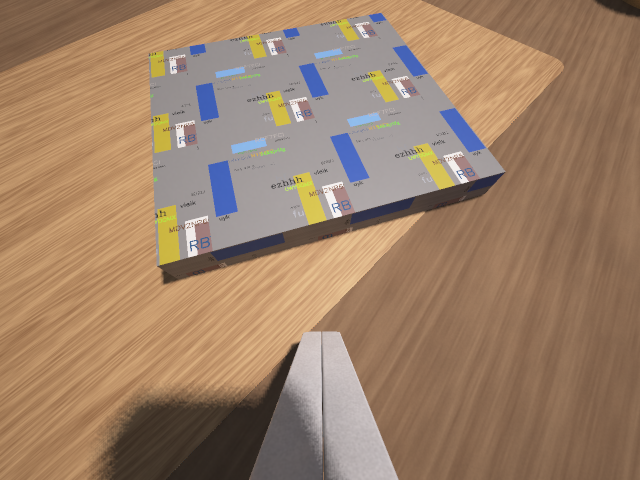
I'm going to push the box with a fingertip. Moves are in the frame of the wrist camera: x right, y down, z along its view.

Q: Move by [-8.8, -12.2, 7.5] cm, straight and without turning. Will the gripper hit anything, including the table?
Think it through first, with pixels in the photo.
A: Path of the gripper's tip: [321, 338] to [196, 125]
Height above the table: 1.5 cm to 0.1 cm
After 4.9 cm, a finger hits the box at [254, 244].
Answer: Yes.

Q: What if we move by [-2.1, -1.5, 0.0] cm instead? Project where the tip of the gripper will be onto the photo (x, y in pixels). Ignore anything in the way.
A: [271, 302]
